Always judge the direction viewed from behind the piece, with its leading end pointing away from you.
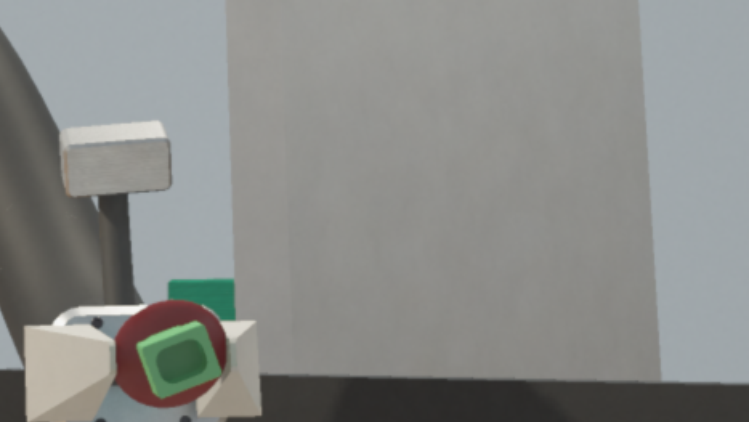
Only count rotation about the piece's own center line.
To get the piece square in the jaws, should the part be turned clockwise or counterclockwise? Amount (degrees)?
19° counterclockwise
